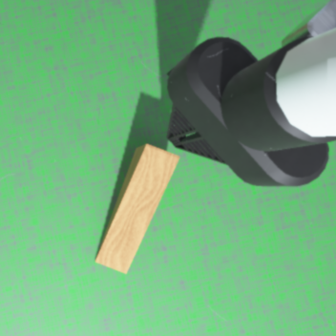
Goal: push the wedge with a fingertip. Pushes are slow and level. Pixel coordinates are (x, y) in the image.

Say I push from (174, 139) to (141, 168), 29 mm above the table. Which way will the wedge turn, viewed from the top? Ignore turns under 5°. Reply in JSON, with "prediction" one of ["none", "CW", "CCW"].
{"prediction": "CCW"}
